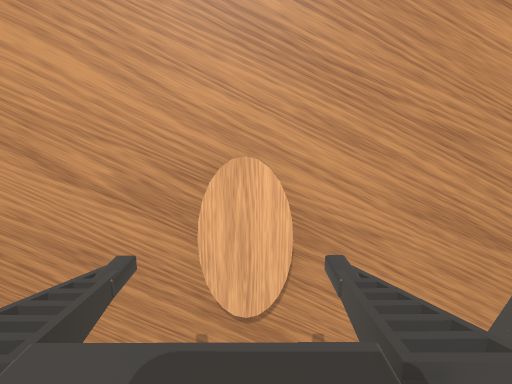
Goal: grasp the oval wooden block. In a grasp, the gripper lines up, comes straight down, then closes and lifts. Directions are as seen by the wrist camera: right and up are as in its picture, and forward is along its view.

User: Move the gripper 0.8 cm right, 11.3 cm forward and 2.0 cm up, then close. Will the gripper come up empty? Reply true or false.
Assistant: false

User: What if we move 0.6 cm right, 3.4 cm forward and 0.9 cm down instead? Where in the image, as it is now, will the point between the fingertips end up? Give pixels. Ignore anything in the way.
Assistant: (245, 265)

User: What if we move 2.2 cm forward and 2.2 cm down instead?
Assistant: (234, 295)

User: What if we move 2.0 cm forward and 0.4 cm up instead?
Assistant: (233, 247)
